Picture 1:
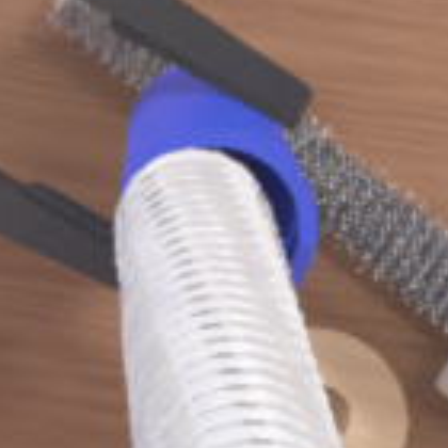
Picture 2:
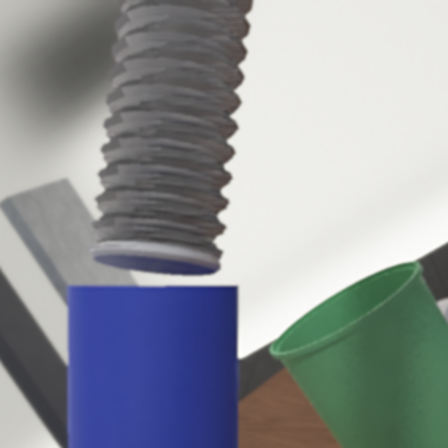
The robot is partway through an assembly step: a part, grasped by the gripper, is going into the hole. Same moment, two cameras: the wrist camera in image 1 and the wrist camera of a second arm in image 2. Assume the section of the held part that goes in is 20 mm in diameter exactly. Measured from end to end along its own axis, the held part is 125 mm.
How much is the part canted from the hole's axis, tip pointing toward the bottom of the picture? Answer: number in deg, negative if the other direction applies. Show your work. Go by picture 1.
Tip at [192, 221]
50 mm back along its center line: [223, 386]
If it were straight, that would be at [202, 314]
The difference has a component of 74.7 px toward the bottom of the picture
At about 9.58 px/mm, that's 74.7 / 9.58 = 7.8 mm
Its tail end leans asin(7.8 / 50) = 9° that way, so its tip points toward the top of the picture
=> -9
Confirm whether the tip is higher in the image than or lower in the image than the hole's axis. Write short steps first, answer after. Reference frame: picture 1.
Tip at [192, 221], hole at [217, 228]
Gap along the axis ≈ 2.7 mm
Pushed straight in, it lands at [192, 217]
Its miss has a component of 11.3 px toward the top of the picture
Scale that way ≈ 7.69 px/mm
Offset = 11.3 / 7.69 = 1.5 mm
=> Higher
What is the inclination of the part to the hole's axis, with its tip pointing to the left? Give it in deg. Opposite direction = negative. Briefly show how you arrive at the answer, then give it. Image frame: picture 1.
Tip at [192, 221]
50 mm back along its center line: [223, 386]
If it were straight, that would be at [202, 314]
The difference has a component of 21.2 px to the right
At about 9.9 px/mm, that's 21.2 / 9.9 = 2.1 mm
Its tail end leans asin(2.1 / 50) = 2° that way, so its tip points to the left
=> 2
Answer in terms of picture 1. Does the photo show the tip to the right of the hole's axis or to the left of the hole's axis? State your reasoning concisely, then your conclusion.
Tip at [192, 221], hole at [217, 228]
Gap along the axis ≈ 2.7 mm
Pushed straight in, it lands at [192, 217]
Its miss has a component of 25.6 px to the left
Scale that way ≈ 7.8 px/mm
Offset = 25.6 / 7.8 = 3.3 mm
=> Left
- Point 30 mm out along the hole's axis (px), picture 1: [226, 279]
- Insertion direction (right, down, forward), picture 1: [-0.06, -0.27, 0.96]
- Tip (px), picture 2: [154, 266]
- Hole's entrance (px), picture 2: [153, 285]
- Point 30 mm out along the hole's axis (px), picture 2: [152, 79]
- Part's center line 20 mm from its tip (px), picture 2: [170, 129]
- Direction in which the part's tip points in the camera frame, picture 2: [-0.12, 0.99, -0.04]
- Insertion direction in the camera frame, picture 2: [0.00, 1.00, 0.07]
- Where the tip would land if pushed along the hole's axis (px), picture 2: [154, 285]
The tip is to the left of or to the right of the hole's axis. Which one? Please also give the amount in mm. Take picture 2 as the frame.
0.3 mm right
